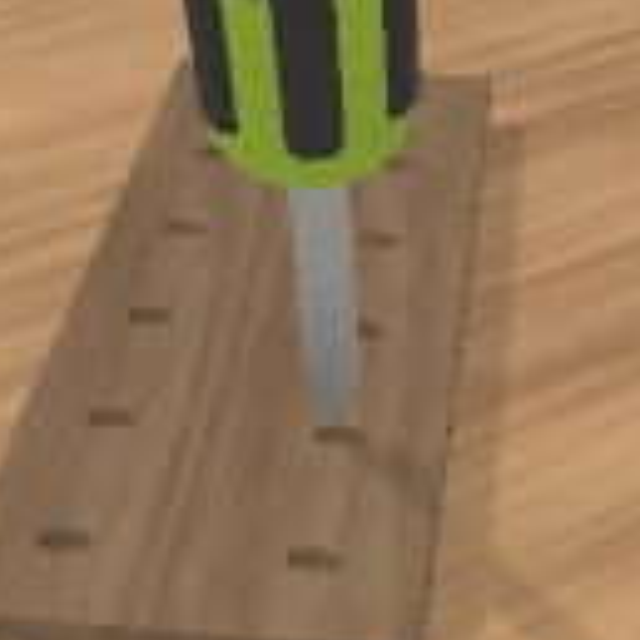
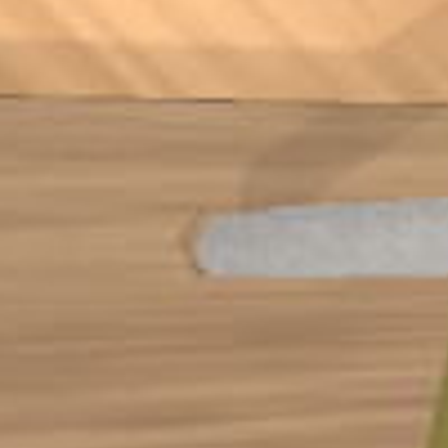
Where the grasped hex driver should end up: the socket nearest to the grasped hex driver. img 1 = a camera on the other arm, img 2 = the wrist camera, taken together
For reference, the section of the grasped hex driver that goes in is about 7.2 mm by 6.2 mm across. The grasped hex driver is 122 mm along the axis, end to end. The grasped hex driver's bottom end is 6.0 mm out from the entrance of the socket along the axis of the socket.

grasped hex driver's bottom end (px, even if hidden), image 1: (335, 395)
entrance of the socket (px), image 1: (340, 433)
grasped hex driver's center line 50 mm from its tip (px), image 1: (317, 186)
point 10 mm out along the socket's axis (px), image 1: (342, 370)
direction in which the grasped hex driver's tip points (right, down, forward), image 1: [0.15, 0.43, 0.89]
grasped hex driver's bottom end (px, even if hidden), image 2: (223, 244)
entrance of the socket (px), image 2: (221, 238)
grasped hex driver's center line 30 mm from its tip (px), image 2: (406, 237)
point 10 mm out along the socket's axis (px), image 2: (225, 235)
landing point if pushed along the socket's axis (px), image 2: (220, 246)
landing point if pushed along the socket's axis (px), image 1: (334, 433)
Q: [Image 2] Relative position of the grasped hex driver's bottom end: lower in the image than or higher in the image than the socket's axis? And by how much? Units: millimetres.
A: lower, 1 mm
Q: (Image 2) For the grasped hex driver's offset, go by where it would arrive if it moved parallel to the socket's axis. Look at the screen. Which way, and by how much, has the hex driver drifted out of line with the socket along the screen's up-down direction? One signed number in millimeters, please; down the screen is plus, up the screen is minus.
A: +1 mm
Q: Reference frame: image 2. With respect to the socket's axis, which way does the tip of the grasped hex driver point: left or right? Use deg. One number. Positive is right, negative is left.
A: -31
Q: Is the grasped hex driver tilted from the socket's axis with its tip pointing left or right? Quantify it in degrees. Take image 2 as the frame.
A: left, 31°
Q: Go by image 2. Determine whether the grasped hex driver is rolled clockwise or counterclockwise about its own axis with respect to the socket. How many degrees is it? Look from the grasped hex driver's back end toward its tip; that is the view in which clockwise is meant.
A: counterclockwise, 3°
